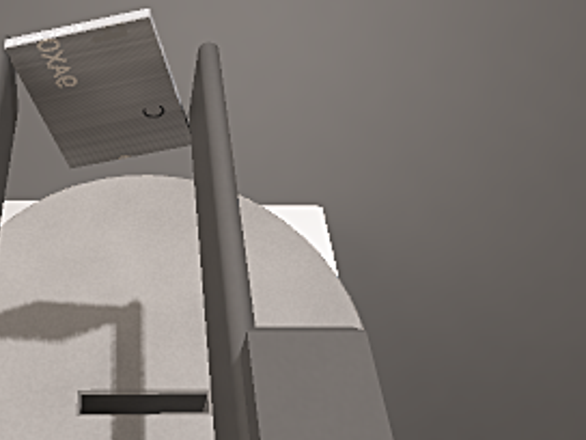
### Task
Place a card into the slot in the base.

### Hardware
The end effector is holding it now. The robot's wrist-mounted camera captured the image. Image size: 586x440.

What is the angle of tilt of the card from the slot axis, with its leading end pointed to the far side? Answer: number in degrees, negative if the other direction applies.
3
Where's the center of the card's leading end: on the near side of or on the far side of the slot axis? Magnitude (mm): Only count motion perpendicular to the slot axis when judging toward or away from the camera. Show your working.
Leading end at (131, 153), slot at (145, 402)
Gap along the axis ≈ 42.9 mm
Pushed straight in, it lands at (122, 278)
Its miss has a component of 120.6 px to the far side
Scale that way ≈ 4.36 px/mm
Offset = 120.6 / 4.36 = 27.7 mm
=> Far side, 27.7 mm
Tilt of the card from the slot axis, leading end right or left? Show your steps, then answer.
Leading end at (131, 153)
30 mm back along its center line: (79, 36)
If it were straight, that would be at (141, 29)
The difference has a component of 60.2 px left
At about 6.26 px/mm, that's 60.2 / 6.26 = 9.6 mm
Its rear end leans asin(9.6 / 30) = 19° that way, so its leading end points right
=> Right
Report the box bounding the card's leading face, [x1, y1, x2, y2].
[70, 136, 194, 169]
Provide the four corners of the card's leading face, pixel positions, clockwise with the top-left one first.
(71, 160), (193, 136), (194, 145), (70, 169)
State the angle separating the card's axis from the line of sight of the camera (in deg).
43 degrees
